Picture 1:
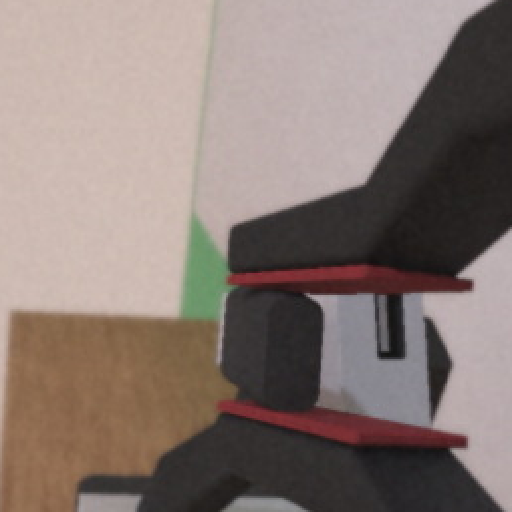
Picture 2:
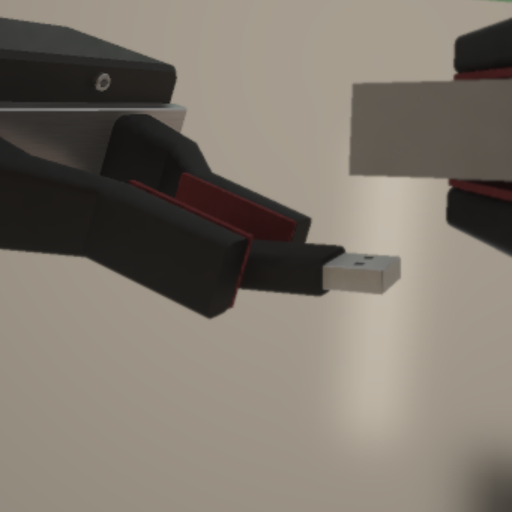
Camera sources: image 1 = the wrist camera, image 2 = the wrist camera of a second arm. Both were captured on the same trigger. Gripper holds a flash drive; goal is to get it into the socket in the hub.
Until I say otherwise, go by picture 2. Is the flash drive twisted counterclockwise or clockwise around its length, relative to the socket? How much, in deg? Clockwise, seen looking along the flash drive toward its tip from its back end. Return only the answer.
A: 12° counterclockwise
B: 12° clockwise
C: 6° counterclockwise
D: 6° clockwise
D

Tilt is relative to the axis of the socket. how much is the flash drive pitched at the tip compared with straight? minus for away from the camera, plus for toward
-4°

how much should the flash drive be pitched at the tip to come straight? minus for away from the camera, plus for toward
+4°

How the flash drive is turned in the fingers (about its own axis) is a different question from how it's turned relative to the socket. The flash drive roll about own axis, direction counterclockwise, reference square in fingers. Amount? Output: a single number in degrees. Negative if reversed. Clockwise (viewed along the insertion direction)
0

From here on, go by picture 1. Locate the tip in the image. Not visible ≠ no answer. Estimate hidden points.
(233, 329)

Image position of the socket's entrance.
(389, 322)

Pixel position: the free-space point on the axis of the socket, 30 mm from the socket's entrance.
(465, 320)

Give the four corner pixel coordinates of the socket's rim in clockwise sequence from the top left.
(373, 286), (402, 285), (406, 359), (377, 359)

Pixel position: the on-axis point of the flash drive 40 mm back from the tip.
(288, 352)

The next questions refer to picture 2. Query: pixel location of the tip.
(392, 274)

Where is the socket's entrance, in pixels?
(399, 130)

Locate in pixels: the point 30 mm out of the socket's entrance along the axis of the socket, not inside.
(269, 130)

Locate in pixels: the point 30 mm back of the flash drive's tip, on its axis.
(252, 263)

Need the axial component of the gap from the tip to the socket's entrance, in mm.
0.6 mm

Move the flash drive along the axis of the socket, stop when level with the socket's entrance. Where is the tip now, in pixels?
(395, 275)

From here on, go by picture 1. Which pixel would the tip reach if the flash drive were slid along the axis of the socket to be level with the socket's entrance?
(232, 329)

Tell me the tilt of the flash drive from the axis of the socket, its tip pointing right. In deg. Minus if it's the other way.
0
